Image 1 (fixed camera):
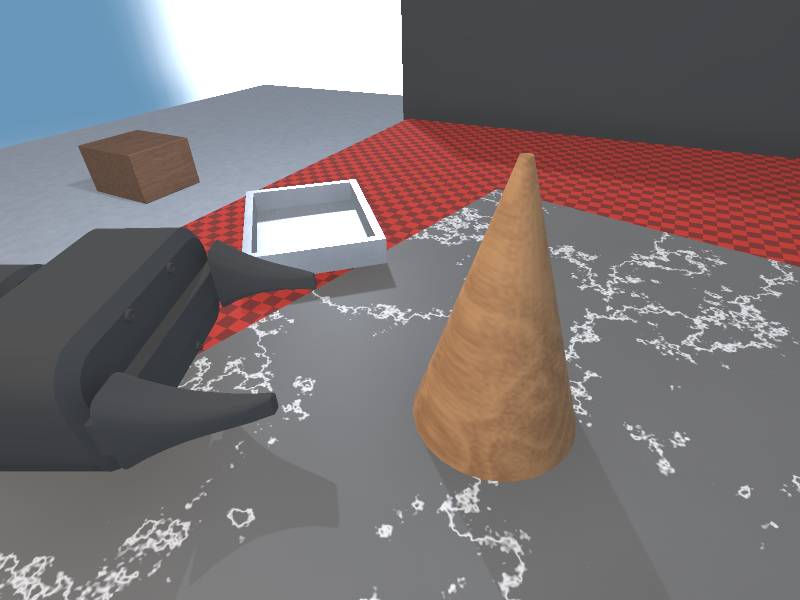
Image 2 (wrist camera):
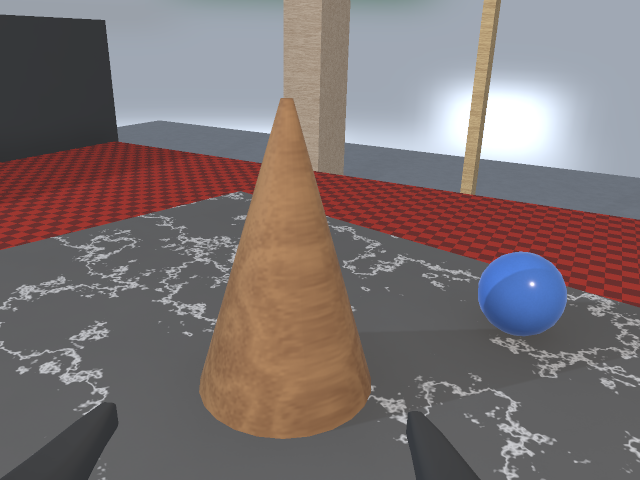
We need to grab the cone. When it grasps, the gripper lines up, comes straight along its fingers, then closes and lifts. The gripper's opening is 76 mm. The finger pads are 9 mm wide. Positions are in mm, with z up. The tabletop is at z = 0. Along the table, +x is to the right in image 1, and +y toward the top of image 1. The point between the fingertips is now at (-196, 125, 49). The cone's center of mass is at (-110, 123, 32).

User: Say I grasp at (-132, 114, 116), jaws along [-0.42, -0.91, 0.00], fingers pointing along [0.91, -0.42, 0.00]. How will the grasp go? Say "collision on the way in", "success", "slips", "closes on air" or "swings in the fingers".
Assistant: closes on air
